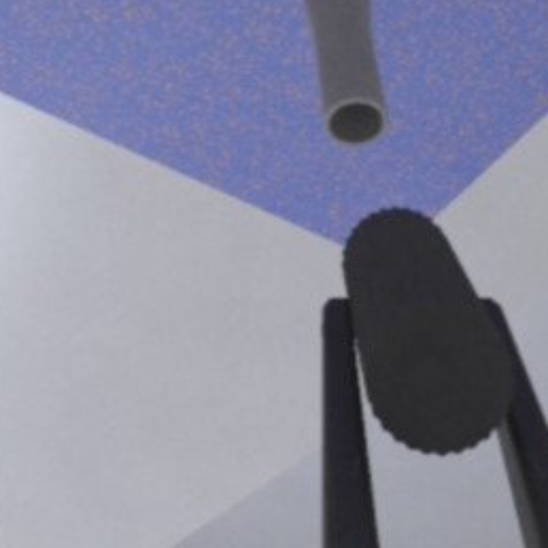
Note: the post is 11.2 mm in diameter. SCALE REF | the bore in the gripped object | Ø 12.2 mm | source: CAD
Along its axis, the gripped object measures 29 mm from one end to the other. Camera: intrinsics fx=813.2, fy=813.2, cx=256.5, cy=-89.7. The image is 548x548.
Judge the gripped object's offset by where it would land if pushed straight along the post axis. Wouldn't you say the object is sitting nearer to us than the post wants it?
No
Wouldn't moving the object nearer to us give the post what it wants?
Yes
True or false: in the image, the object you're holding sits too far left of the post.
False
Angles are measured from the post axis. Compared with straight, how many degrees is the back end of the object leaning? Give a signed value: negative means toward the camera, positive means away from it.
-29°
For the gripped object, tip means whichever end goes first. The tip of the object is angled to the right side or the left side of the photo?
It is angled to the left side.
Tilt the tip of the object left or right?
Right
